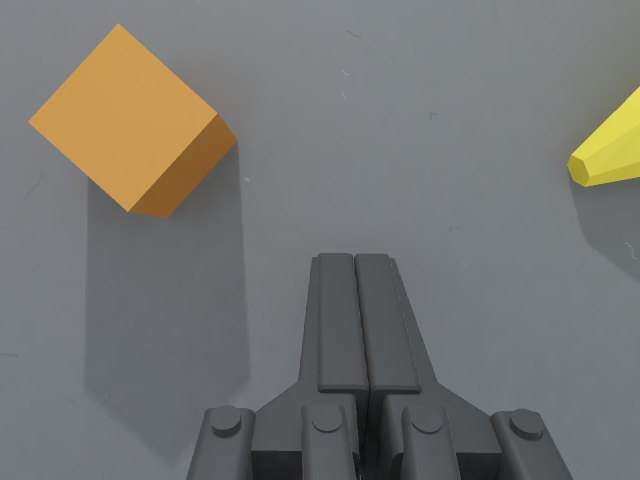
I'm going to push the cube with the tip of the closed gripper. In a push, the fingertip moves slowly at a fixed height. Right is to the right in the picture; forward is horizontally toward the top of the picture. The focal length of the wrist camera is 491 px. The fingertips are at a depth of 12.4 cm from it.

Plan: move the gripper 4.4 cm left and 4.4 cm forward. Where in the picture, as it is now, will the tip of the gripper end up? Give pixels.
(176, 121)

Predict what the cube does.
It slides, and turns counterclockwise by about 40° (seen from above).
